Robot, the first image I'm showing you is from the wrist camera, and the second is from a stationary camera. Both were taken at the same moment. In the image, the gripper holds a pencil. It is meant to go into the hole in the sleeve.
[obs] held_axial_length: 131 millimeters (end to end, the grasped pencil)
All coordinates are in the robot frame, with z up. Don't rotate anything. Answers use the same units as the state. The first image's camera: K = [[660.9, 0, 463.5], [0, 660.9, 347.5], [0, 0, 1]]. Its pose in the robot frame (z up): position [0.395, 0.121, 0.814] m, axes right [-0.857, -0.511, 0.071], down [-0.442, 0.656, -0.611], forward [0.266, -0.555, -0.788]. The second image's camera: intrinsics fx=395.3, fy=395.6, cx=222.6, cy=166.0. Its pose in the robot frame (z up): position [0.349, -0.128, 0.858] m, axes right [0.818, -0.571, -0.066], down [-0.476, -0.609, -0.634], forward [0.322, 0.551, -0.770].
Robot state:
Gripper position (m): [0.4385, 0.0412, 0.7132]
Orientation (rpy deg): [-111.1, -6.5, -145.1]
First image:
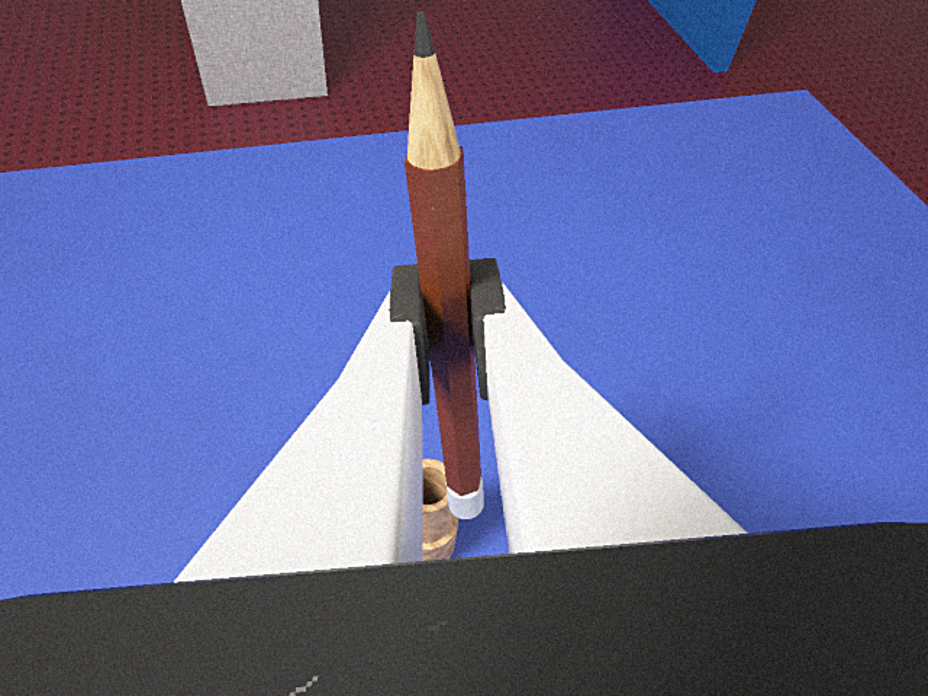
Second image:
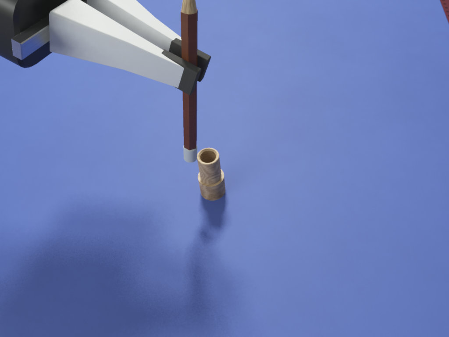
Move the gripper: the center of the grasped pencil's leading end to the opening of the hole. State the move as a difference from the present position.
[0.0136, -0.0017, -0.0047]
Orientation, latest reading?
[-111.1, -6.5, -145.1]
